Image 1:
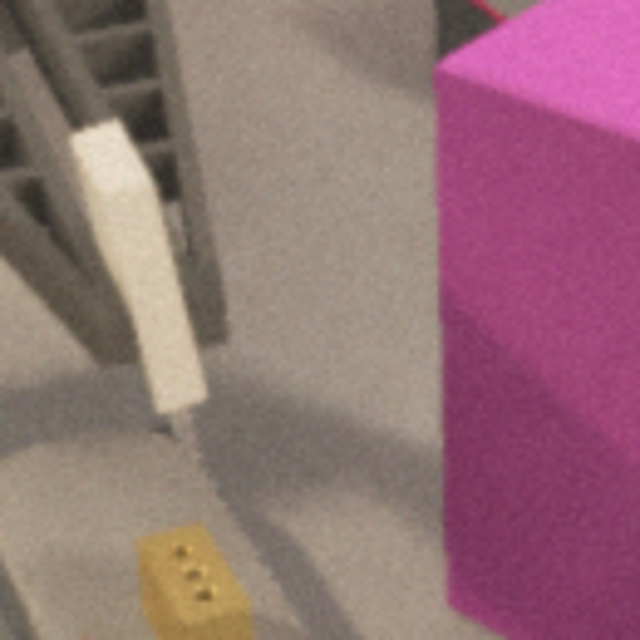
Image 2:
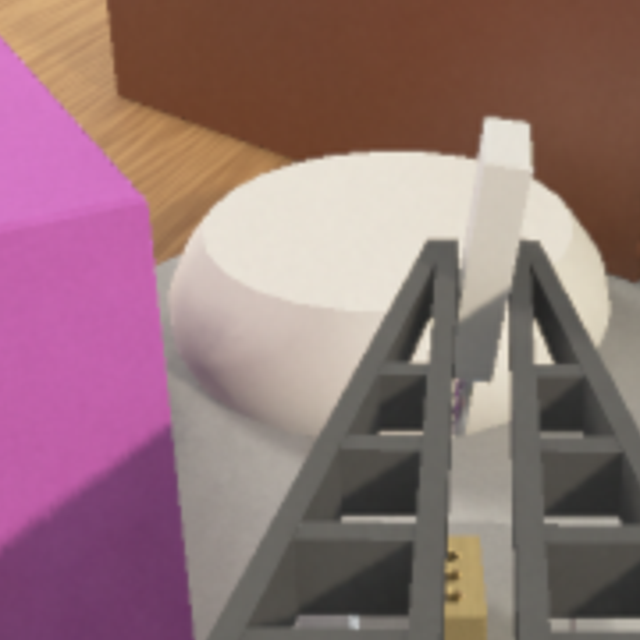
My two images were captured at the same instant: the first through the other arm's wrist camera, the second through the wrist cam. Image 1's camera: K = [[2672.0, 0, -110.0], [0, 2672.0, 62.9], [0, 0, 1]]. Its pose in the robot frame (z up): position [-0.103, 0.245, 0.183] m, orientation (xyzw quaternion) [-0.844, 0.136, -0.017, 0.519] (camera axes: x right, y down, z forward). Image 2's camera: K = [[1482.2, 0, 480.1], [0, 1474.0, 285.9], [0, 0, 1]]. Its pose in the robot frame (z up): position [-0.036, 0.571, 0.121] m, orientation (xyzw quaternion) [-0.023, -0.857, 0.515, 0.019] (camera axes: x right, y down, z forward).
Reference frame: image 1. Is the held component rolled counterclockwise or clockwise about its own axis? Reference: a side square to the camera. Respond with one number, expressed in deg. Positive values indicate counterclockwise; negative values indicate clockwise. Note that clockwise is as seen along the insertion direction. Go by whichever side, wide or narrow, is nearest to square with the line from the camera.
7
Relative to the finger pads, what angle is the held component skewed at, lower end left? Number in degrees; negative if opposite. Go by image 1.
-9
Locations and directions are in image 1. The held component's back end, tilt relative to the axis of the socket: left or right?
left
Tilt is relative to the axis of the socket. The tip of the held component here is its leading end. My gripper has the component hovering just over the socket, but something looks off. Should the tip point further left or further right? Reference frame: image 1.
Further left.
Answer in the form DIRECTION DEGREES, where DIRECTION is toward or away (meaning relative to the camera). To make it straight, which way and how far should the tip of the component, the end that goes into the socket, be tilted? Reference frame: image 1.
toward 2
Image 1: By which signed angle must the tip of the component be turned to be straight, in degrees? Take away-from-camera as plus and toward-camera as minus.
-2°
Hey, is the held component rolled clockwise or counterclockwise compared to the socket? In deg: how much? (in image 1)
clockwise, 4°
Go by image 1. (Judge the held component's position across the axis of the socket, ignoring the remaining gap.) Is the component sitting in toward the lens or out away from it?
in
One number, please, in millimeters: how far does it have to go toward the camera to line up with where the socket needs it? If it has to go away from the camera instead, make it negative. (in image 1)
-4 mm
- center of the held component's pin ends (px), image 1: (183, 439)
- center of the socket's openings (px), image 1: (192, 572)
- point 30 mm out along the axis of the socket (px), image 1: (172, 313)
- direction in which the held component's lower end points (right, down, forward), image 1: [0.26, 0.84, 0.48]
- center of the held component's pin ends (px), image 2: (459, 414)
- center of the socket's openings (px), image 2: (451, 575)
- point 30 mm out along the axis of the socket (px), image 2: (451, 339)
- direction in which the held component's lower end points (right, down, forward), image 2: [-0.16, 0.87, 0.46]
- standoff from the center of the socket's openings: 19 mm
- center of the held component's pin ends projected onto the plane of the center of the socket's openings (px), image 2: (459, 553)
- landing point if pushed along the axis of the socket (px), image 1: (195, 597)
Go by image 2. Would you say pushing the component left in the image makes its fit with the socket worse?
No
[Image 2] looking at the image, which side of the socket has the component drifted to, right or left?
right
